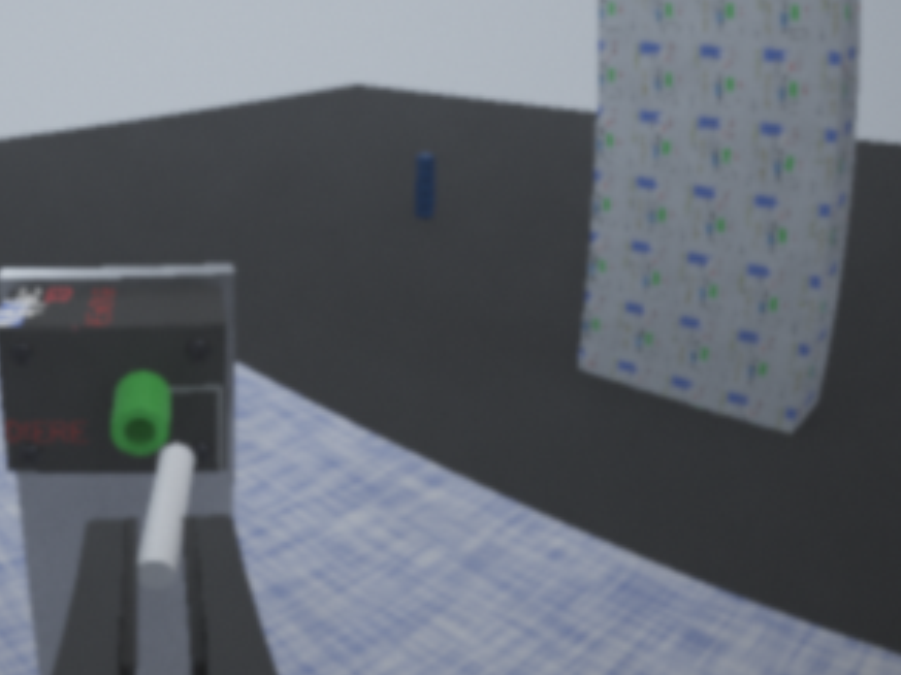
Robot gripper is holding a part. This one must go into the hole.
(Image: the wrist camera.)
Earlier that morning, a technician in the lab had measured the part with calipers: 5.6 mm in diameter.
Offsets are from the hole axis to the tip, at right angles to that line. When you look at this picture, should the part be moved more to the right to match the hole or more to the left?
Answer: left
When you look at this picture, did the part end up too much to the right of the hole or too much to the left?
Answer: right
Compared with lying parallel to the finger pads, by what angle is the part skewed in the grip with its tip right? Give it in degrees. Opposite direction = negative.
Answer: +7
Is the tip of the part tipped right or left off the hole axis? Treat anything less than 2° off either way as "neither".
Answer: right
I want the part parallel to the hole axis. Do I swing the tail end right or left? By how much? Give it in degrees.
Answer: 5° right
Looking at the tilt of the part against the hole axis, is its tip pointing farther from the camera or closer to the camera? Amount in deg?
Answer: 1° closer
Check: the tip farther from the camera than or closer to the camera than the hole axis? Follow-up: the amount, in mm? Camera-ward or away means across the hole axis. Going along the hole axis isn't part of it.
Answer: 1.8 mm closer
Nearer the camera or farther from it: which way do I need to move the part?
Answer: Farther from it.
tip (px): (177, 458)
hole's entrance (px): (139, 431)
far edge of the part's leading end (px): (176, 471)
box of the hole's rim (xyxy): [123, 418, 156, 445]
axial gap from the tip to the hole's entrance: 12.1 mm
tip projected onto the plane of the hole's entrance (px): (177, 424)
